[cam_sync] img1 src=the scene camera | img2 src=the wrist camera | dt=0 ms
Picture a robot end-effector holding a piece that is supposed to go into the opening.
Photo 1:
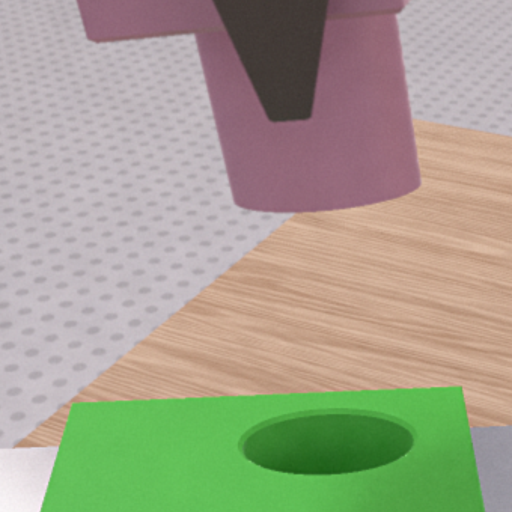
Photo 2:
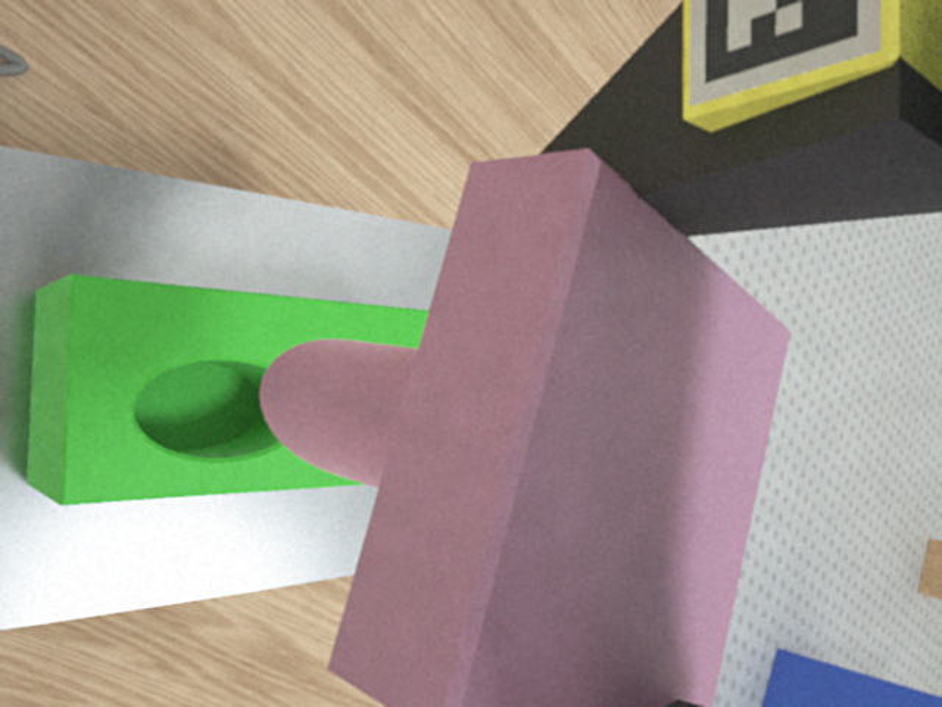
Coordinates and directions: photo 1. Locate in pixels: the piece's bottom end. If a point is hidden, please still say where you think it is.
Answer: (326, 191)

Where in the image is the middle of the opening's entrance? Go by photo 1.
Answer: (328, 440)

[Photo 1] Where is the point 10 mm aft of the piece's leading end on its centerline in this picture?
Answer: (316, 141)

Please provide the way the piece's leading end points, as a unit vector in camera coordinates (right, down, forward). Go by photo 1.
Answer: [0.13, 0.87, 0.48]

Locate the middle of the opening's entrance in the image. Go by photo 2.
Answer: (225, 409)

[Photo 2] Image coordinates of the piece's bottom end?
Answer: (360, 411)

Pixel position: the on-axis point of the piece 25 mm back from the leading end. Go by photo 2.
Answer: (472, 436)

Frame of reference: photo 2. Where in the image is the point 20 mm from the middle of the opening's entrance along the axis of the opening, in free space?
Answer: (261, 412)

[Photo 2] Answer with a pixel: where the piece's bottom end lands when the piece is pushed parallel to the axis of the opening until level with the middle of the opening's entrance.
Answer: (215, 400)

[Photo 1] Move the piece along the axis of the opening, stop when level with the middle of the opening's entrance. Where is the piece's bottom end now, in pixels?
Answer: (338, 445)

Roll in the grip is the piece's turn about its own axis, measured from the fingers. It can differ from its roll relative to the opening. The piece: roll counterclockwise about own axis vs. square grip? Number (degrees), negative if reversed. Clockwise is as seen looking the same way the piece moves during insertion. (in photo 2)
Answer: -14

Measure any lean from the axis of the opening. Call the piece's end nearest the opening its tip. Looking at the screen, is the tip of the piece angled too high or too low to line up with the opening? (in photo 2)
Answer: Too high

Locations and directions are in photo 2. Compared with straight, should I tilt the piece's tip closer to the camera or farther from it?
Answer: Farther from the camera.

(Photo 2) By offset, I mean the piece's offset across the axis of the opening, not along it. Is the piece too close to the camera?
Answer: Yes.

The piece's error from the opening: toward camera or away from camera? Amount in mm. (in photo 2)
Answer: Toward camera, 2.4 mm.

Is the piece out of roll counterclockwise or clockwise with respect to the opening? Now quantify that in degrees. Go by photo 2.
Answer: 14 degrees clockwise

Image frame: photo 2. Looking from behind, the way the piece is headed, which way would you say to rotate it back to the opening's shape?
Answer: Counterclockwise.

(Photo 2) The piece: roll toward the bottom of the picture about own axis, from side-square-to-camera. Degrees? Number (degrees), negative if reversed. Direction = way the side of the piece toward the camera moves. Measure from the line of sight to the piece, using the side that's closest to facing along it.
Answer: -4
